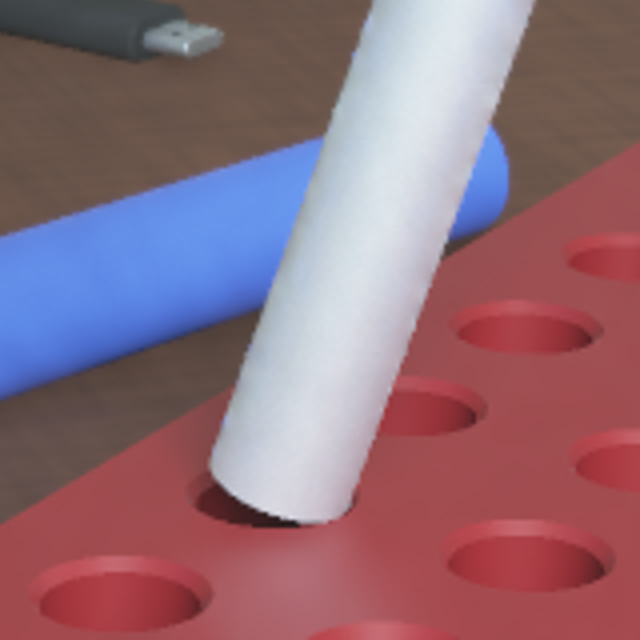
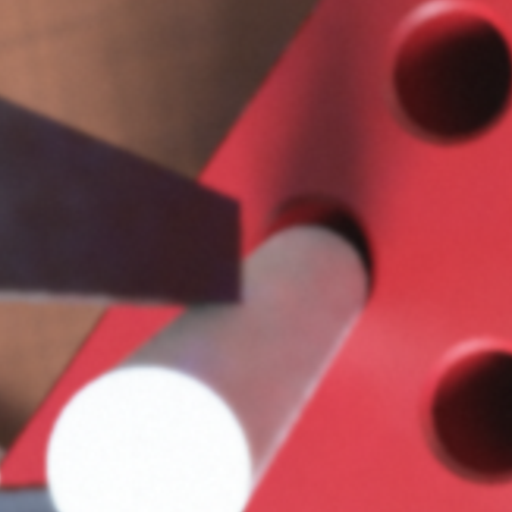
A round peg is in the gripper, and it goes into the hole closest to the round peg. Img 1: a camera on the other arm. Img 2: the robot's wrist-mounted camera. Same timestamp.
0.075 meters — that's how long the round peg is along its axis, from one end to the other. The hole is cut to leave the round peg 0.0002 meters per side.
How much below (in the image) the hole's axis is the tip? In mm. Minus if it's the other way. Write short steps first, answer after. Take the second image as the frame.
Tip at (306, 287), hole at (311, 264)
Gap along the axis ≈ 1.7 mm
Pushed straight in, it lands at (313, 287)
Its miss has a component of 22.4 px down in the image
Scale that way ≈ 11.64 px/mm
Offset = 22.4 / 11.64 = 1.9 mm
=> 1.9
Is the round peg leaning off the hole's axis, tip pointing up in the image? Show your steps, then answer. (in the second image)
Tip at (306, 287)
50 mm back along its center line: (220, 385)
If it were straight, that would be at (15, 283)
The difference has a component of 95.3 px down in the image
At about 15.71 px/mm, that's 95.3 / 15.71 = 6.1 mm
Its rear end leans asin(6.1 / 50) = 7° that way, so its tip points up in the image
=> yes
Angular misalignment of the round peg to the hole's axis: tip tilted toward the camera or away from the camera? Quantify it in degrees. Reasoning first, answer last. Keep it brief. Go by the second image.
Tip at (306, 287)
50 mm back along its center line: (220, 385)
If it were straight, that would be at (15, 283)
The difference has a component of 190.7 px toward the camera
At about 14.01 px/mm, that's 190.7 / 14.01 = 13.6 mm
Its rear end leans asin(13.6 / 50) = 16° that way, so its tip points away from the camera
=> 16 degrees away
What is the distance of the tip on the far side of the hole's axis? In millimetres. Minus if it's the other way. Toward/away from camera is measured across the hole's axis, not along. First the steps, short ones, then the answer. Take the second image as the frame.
The second image: tip at (306, 287), hole at (311, 264)
The first image: tip at (279, 481), hole at (272, 493)
Let g be the gap along the axis, d the offset away from the second image's camera, and s the offset downward in the second image
s ≈ 1.9 mm
In the second image it looks 0.4 mm out along the axis: 0.37 g + 0.93 d - 0.01 s = 0.4
In the first image it looks 0.8 mm out along the axis: 0.92 g - 0.05 d - 0.38 s = 0.8
Solving: g = 1.6 mm, d = -0.2 mm
=> -0.2
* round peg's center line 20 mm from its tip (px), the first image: (370, 232)
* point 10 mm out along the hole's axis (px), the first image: (276, 359)
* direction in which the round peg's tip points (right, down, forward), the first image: [-0.33, 0.91, 0.25]
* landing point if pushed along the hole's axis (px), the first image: (278, 504)
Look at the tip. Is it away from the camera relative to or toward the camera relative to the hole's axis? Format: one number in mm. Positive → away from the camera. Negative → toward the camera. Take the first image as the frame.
-1.9
